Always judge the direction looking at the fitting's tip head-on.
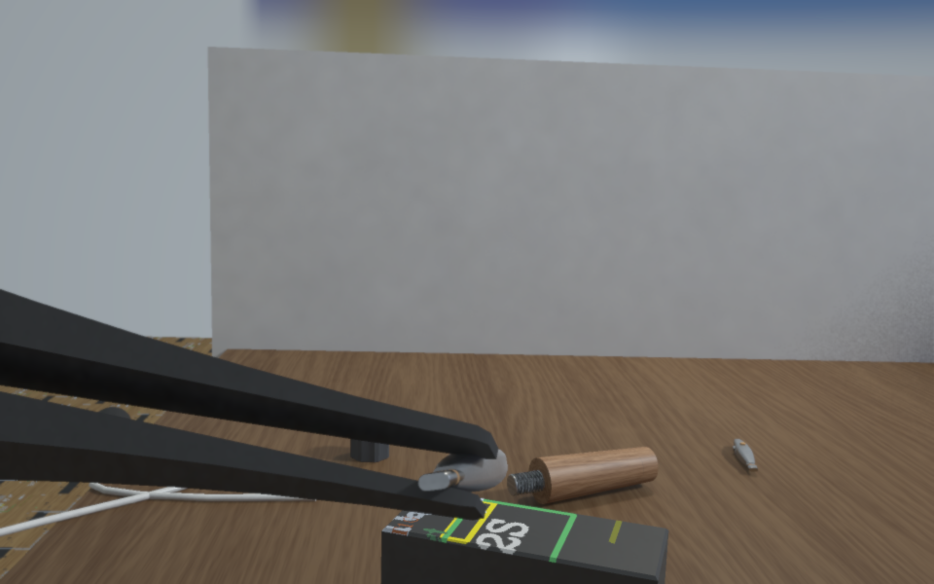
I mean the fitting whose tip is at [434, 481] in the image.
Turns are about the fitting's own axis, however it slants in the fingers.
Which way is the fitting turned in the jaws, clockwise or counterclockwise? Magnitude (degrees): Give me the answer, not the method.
17.3 degrees counterclockwise
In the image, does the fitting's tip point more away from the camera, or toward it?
Toward
